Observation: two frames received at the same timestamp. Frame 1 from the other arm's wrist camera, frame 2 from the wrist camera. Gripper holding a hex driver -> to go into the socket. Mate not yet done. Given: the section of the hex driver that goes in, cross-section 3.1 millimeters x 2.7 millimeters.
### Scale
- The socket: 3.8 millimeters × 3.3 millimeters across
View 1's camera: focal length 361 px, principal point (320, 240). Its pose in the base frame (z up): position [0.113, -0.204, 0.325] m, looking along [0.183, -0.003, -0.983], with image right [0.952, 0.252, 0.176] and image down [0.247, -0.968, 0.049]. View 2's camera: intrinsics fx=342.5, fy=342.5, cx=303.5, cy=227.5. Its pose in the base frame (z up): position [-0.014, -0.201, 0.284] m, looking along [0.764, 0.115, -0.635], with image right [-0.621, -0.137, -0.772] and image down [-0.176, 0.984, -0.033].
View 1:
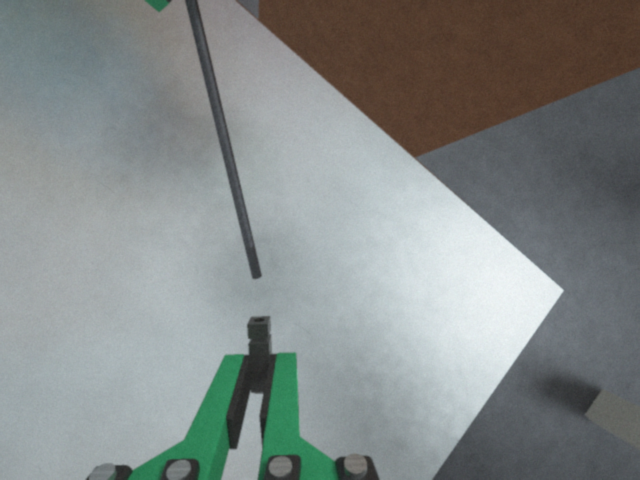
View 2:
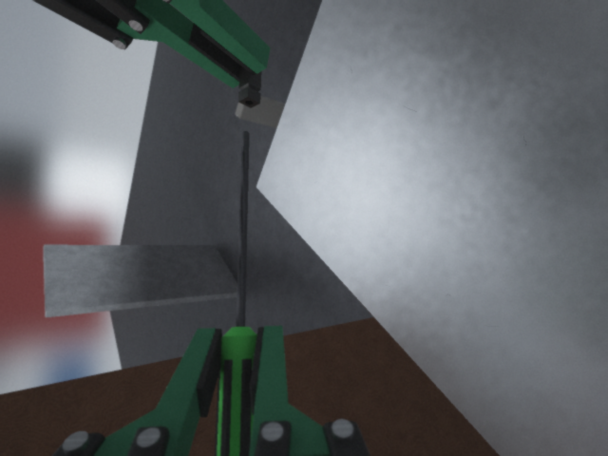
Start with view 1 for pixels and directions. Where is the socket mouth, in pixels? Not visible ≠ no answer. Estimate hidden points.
(259, 320)
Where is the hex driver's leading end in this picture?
(257, 277)
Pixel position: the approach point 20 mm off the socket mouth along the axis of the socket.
(255, 257)
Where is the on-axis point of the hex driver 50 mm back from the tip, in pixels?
(216, 108)
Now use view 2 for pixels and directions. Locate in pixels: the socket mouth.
(249, 102)
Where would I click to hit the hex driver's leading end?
(245, 132)
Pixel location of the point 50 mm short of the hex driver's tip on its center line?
(242, 247)
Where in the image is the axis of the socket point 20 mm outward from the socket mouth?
(247, 147)
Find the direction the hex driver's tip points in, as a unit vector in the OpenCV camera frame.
[-0.04, -0.94, 0.34]
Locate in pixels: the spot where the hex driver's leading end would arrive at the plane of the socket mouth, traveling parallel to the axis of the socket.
(247, 101)
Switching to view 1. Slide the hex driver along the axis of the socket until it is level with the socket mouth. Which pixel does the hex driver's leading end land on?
(259, 321)
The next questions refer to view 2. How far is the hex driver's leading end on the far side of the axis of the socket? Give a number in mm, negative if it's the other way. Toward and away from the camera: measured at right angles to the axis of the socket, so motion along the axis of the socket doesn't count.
-0.4
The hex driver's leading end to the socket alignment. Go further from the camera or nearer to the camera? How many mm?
further, 0.4 mm
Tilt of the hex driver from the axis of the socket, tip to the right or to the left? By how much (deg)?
left, 1°
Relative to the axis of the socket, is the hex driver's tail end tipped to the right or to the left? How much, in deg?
right, 1°
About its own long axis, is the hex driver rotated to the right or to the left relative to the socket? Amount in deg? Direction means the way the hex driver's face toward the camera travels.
Can't tell exactly from this view: somewhere between 5° left and 27° right. A closer look or another angle would help.
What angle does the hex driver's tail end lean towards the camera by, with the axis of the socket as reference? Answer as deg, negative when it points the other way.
11
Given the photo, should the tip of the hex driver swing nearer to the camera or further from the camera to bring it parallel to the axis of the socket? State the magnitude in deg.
nearer, 11°
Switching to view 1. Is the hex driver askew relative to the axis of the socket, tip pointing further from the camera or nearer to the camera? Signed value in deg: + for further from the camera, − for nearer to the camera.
4
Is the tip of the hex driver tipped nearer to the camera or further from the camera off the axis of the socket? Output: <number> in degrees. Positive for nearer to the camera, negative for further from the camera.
-4
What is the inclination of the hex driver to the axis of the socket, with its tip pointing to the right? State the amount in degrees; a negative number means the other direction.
10
